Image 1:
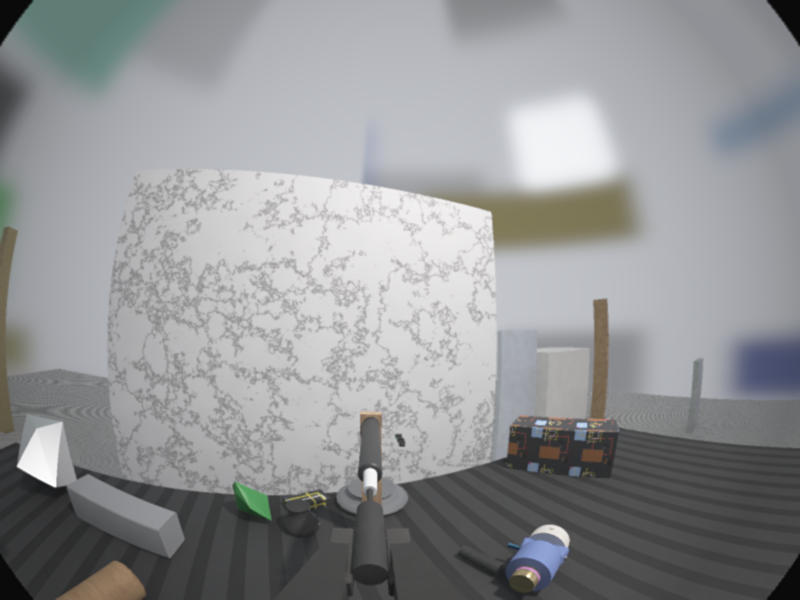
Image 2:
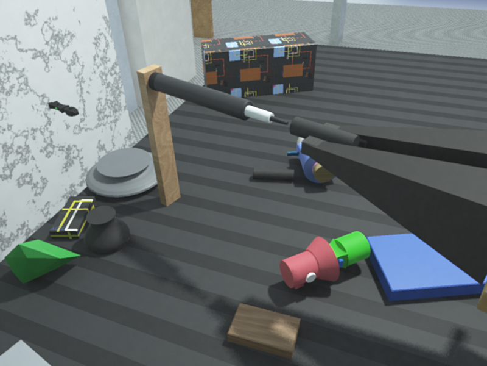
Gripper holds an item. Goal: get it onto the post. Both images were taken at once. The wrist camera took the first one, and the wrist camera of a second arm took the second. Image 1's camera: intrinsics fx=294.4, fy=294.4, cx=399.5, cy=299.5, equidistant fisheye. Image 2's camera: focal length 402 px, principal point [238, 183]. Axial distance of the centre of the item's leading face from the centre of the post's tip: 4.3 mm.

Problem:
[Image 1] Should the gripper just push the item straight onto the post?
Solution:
Yes. It's lined up and straight, so guide it straight on.
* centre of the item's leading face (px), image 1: [369, 510]
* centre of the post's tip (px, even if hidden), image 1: [369, 504]
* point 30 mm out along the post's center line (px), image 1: [369, 553]
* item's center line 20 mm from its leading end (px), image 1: [369, 542]
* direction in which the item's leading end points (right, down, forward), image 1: [-0.09, 0.11, 0.99]
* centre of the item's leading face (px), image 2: [294, 125]
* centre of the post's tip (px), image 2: [287, 123]
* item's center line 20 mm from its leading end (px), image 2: [326, 136]
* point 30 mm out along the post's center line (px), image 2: [336, 139]
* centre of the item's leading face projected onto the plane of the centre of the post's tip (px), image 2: [287, 123]
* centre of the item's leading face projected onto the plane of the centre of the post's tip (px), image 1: [369, 504]

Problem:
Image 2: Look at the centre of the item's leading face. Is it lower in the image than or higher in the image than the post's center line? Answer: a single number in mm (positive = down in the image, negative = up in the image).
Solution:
0.0
